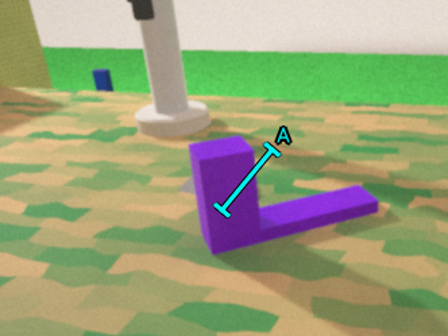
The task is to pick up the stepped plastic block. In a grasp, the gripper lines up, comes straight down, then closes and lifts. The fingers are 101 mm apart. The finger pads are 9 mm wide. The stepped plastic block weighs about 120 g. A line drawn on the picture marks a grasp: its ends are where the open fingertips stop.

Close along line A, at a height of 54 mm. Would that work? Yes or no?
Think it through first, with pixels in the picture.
Open fingertips: (221, 210) and (272, 149)
Way in: clear.
The fingers overlap it by 20 mm from their tips.
They meet a corner or a slope.
That's too steep for friction to hold.
Answer: No
